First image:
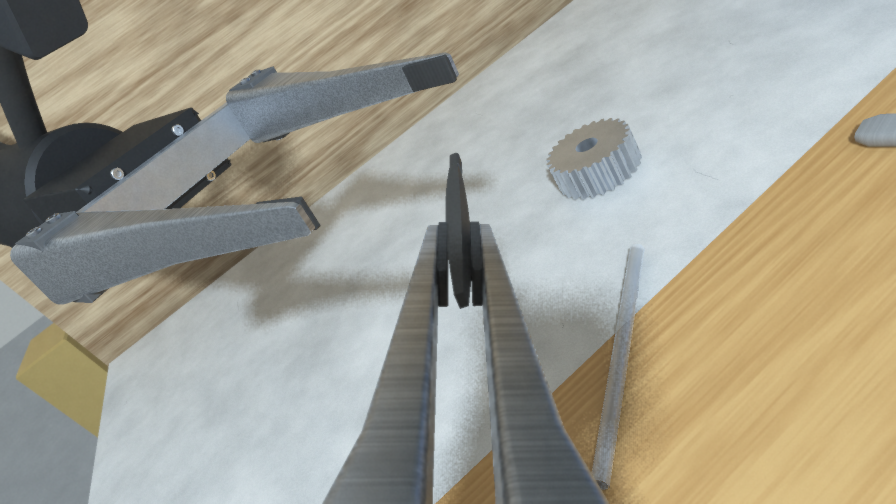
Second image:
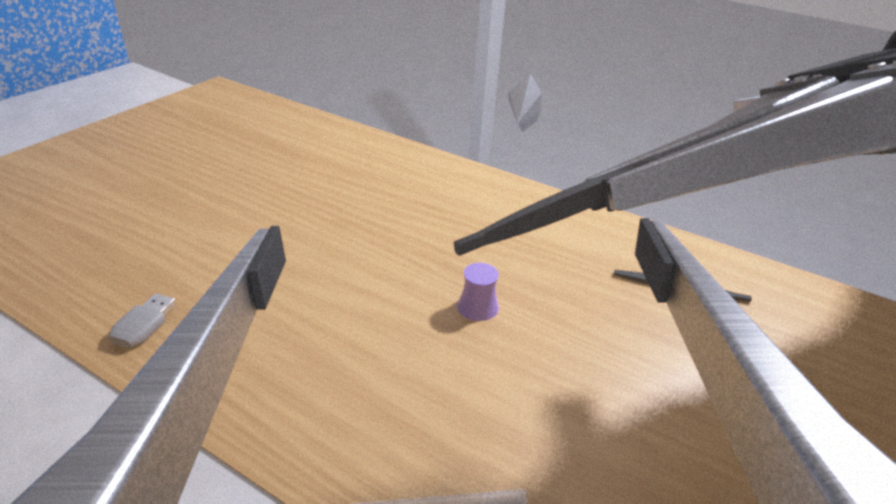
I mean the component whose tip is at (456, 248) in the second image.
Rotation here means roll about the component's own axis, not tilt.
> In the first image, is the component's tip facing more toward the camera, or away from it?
Away
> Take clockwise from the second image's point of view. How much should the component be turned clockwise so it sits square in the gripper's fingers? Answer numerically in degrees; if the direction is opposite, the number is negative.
-19
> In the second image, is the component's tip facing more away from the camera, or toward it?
Toward
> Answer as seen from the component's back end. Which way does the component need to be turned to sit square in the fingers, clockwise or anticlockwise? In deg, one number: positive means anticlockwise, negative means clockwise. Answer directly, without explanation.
-19
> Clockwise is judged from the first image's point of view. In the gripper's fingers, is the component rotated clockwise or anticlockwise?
Anticlockwise
